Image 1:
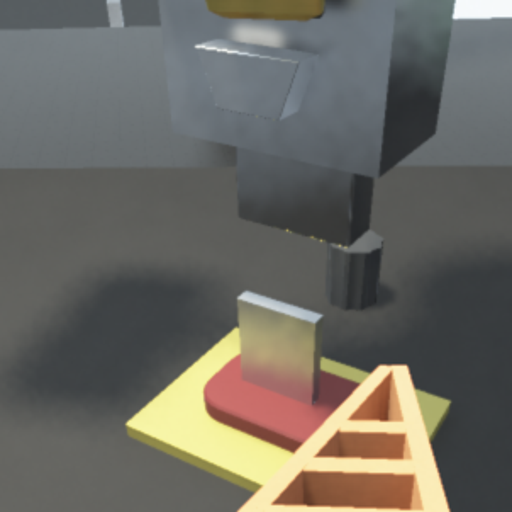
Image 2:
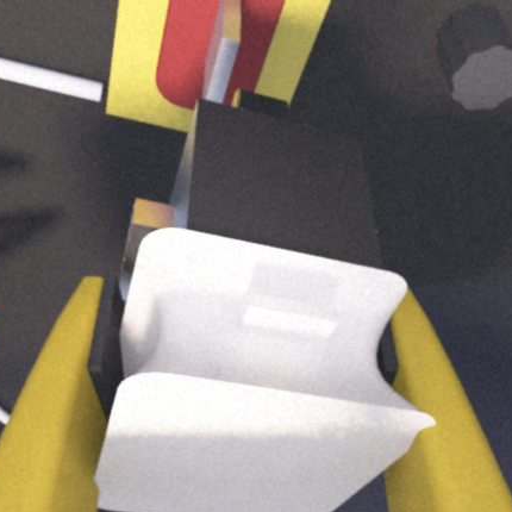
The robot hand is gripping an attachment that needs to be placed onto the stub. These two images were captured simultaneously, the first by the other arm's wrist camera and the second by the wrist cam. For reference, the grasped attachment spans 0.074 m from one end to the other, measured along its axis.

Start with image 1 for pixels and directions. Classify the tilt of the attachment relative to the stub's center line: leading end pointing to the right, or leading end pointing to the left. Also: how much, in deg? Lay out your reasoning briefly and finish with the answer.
Leading end at [303, 223]
30 mm back along its center line: [306, 83]
If it were straight, that would be at [306, 83]
The difference has a component of 0.0 px to the right
At about 4.94 px/mm, that's 0.0 / 4.94 = 0.0 mm
Its tail end leans asin(0.0 / 30) = 0° that way
Answer: 0 degrees
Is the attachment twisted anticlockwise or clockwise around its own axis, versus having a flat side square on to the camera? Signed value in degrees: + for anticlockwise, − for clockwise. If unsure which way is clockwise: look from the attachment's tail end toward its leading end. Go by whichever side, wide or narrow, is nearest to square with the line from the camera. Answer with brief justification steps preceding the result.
Across its leading end, its midline runs from [250, 209] to [359, 238]
Square to the camera, that would run from [240, 222] to [366, 225]
So it's rolled about 29° clockwise
Answer: -29
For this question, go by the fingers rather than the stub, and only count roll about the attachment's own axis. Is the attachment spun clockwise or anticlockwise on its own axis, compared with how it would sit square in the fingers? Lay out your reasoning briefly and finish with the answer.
Across its leading end, its midline runs from [250, 209] to [359, 238]
Square in the fingers, that would run from [242, 216] to [365, 231]
So it's rolled about 16° clockwise
Answer: Clockwise
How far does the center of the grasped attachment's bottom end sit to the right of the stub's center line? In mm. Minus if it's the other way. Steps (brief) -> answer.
Leading end at [303, 223], stub at [279, 306]
Gap along the axis ≈ 19.6 mm
Pushed straight on, it lands at [301, 296]
Its miss has a component of 21.9 px to the right
Scale that way ≈ 3.98 px/mm
Offset = 21.9 / 3.98 = 5.5 mm
Answer: 5.5
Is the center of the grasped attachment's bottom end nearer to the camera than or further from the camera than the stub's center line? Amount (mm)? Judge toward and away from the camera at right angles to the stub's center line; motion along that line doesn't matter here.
Further, 4.7 mm
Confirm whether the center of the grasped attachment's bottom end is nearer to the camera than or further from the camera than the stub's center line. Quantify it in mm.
Further, 4.7 mm
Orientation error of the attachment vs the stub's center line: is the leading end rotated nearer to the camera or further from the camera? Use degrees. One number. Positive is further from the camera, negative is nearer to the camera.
0
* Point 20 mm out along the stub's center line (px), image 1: [279, 230]
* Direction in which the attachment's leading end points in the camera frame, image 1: [-0.01, 0.75, 0.66]
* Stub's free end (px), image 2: [219, 82]
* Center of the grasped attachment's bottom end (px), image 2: [243, 149]
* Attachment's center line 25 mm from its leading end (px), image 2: [242, 230]
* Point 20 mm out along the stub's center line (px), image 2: [216, 134]
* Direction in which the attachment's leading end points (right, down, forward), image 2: [0.01, -0.78, 0.62]
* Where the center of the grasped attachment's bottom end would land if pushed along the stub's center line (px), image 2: [243, 97]
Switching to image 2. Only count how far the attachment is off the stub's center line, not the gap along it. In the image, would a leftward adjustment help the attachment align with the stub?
Yes
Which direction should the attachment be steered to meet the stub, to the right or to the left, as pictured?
It should be steered to the left.
